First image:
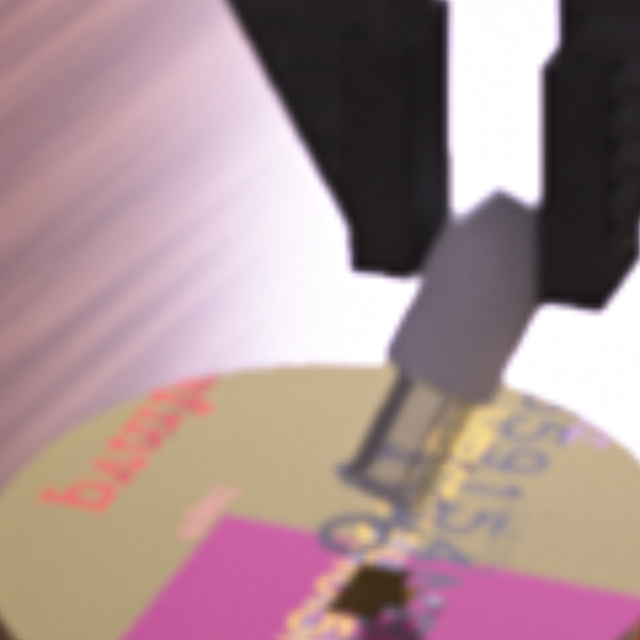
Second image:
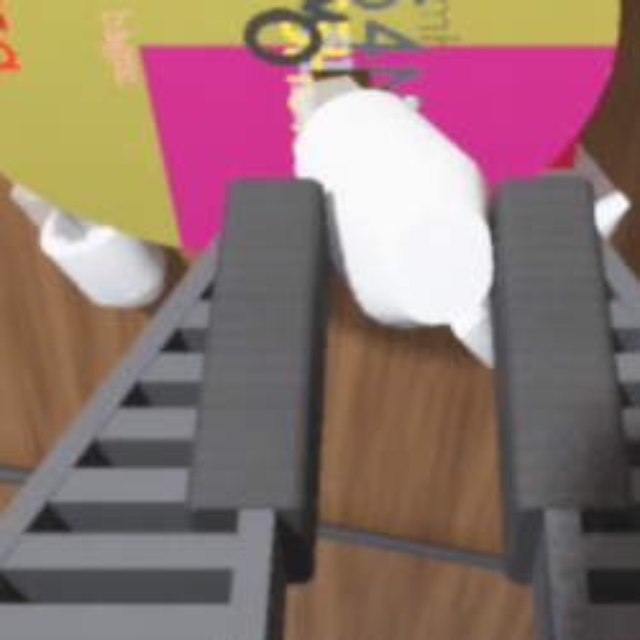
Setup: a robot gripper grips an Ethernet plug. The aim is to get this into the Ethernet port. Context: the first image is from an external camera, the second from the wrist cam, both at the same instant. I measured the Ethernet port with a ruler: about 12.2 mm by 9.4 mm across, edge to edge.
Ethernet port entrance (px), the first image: [369, 591]
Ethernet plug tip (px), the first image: [378, 488]
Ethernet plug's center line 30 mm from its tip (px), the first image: [494, 269]
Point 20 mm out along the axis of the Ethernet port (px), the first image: [365, 450]
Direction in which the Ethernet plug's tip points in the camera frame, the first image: [-0.45, 0.83, 0.33]
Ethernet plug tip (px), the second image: [324, 127]
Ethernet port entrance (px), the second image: [342, 102]
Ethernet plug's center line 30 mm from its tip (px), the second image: [409, 224]
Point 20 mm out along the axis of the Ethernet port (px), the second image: [336, 230]
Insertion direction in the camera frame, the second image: [0.00, -0.71, 0.71]
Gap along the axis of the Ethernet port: 10.3 mm
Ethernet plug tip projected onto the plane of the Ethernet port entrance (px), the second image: [328, 64]
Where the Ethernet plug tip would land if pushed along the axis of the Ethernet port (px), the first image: [379, 560]

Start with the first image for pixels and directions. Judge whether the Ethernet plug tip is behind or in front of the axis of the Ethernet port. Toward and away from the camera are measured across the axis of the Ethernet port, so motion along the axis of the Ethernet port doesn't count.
Behind

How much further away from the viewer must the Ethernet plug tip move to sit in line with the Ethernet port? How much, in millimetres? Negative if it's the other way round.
-7.0

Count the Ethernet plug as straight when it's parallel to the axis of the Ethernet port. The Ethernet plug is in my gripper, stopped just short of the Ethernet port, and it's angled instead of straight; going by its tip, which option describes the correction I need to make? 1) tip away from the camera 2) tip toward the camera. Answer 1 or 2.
1

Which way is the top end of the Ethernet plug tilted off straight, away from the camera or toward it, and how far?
Away from the camera, 20 degrees

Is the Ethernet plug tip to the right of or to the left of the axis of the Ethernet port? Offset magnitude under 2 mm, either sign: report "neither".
neither

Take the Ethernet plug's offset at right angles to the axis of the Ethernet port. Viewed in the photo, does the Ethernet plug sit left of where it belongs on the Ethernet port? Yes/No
No

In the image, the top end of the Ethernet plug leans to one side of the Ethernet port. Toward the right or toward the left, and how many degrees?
Toward the right, 29°

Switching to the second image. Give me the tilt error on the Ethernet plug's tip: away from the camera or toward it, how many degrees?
Away from the camera, 31°

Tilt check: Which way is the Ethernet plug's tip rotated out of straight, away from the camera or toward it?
The tip is rotated 31° away from the camera.
